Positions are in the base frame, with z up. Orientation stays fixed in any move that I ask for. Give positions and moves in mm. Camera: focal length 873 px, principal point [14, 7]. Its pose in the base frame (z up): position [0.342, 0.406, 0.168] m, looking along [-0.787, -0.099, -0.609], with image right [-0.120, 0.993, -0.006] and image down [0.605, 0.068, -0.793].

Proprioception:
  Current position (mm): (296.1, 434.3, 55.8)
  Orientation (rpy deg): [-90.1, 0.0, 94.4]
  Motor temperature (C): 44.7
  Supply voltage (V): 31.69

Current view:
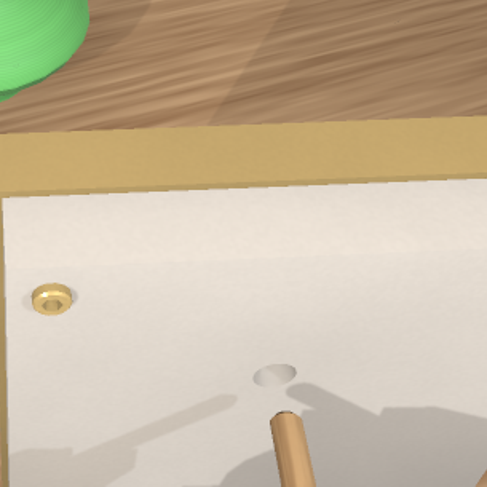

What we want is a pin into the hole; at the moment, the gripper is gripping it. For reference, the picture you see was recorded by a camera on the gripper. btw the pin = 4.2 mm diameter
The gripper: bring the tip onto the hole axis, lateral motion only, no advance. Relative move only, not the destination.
(0.0, 0.0, 0.8)
